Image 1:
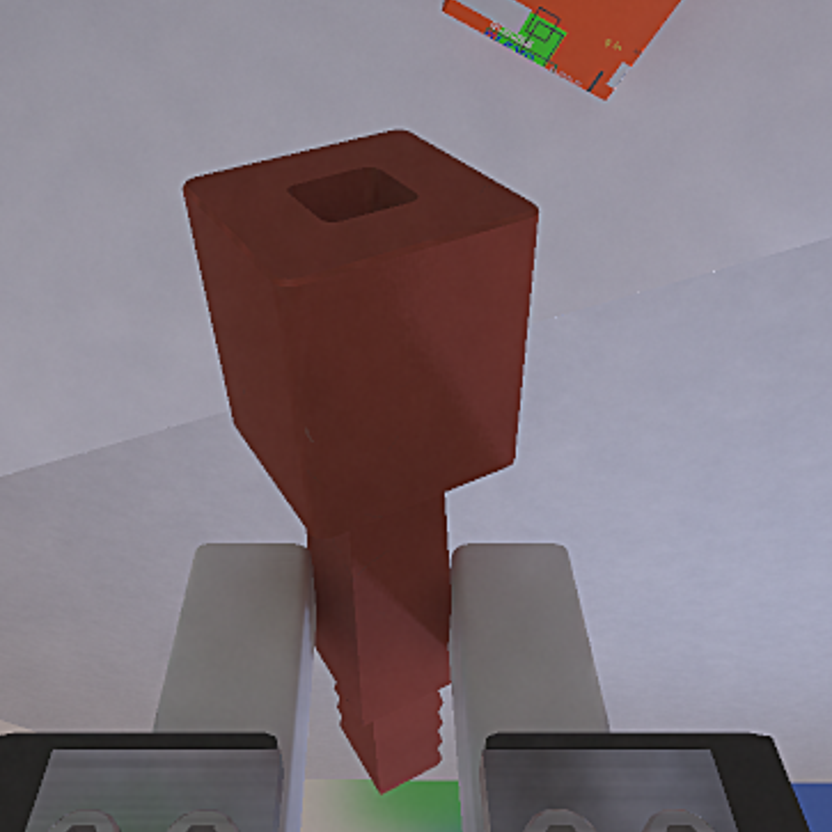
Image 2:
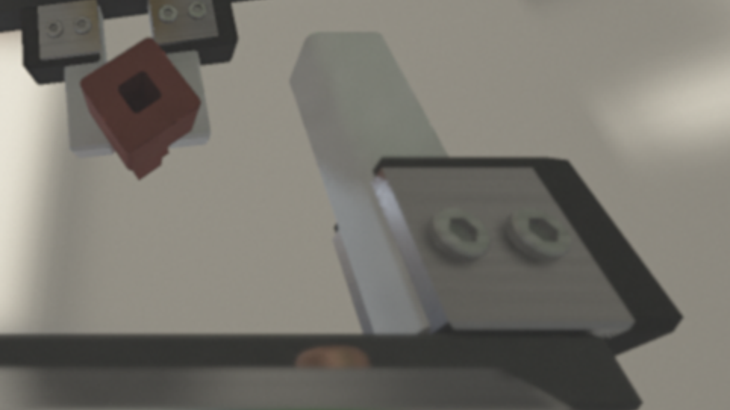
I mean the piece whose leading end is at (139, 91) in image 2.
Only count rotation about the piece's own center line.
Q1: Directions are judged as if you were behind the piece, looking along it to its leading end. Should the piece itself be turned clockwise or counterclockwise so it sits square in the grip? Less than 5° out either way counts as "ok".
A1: Counterclockwise

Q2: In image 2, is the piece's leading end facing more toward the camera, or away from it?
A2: Toward

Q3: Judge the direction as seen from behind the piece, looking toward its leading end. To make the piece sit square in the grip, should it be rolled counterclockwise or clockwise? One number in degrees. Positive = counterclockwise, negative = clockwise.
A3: +28

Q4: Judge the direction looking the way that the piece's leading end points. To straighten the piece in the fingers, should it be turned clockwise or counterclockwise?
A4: Counterclockwise
